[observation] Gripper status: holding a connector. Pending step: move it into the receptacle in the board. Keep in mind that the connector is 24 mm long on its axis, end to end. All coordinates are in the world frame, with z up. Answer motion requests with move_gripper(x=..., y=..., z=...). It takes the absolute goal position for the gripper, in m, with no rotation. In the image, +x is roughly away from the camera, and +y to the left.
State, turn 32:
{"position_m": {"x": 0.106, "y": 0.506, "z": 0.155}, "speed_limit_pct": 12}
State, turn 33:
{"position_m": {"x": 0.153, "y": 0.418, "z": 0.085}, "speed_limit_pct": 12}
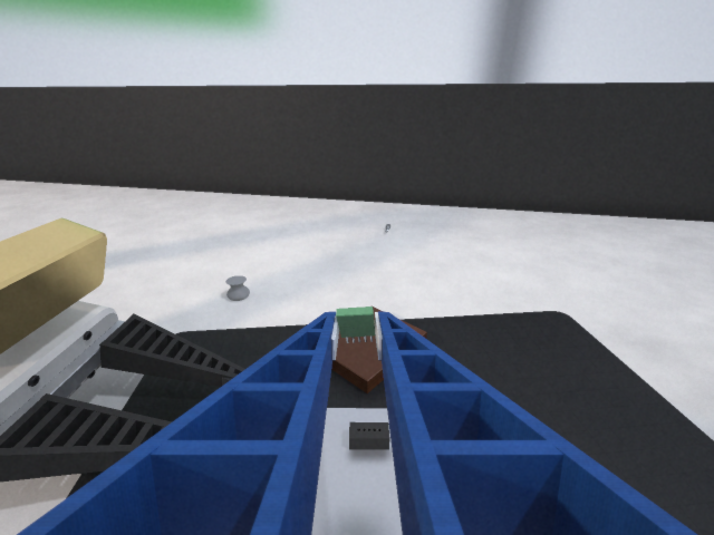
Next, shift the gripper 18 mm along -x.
move_gripper(x=0.135, y=0.418, z=0.085)
